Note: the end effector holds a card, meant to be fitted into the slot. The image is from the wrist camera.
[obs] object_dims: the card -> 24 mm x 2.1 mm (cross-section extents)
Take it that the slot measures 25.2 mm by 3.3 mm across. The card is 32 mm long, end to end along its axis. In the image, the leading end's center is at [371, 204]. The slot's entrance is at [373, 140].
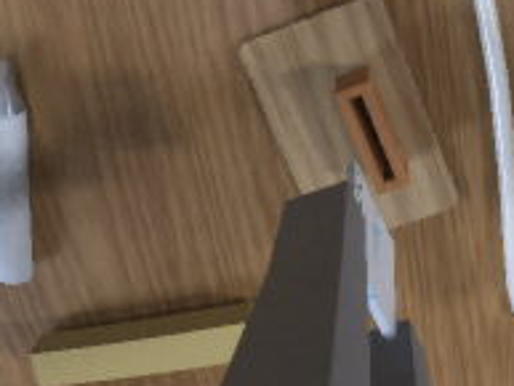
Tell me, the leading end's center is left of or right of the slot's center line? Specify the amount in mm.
0.8 mm left

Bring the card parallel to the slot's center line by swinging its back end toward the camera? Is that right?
Yes

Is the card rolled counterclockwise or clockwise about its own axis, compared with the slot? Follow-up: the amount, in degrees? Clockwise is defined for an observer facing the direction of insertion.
0°

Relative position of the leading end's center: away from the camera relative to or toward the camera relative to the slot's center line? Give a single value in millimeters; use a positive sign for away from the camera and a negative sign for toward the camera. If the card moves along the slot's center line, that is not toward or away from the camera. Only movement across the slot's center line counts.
0.5

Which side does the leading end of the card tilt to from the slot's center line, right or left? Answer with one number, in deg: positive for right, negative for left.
1
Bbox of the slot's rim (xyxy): [349, 96, 395, 182]
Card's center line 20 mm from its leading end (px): [370, 259]
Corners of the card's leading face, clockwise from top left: [346, 163], [355, 160], [393, 243], [385, 245]
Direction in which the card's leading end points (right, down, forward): [0.04, -0.37, 0.93]
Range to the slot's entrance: 22.2 cm
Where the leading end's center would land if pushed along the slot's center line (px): [369, 142]
